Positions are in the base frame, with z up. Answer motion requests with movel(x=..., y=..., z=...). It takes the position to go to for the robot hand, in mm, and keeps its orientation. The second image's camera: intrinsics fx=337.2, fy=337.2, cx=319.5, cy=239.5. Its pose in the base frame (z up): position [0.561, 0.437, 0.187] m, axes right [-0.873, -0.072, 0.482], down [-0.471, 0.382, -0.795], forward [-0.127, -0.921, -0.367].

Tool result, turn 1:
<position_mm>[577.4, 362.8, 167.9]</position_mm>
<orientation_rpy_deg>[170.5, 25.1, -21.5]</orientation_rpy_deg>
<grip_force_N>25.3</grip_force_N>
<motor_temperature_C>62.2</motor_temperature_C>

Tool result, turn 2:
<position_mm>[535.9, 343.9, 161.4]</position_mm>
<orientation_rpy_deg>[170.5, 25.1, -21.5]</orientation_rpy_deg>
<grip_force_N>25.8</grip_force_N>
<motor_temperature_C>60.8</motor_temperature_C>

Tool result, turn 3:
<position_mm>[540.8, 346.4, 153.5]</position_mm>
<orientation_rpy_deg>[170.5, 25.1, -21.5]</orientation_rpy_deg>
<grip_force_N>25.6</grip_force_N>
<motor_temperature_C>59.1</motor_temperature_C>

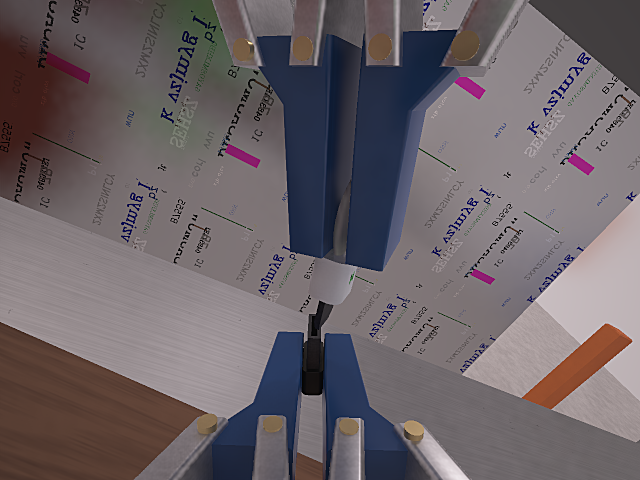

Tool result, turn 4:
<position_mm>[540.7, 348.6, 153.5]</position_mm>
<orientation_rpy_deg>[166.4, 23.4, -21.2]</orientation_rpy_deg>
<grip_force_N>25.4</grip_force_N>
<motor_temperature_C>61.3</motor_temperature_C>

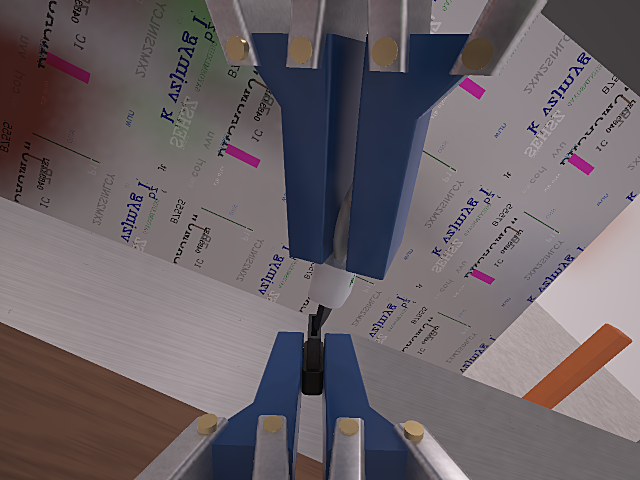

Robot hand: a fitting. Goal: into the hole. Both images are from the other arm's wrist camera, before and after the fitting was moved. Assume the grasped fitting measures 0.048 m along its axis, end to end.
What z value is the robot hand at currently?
153.5 mm
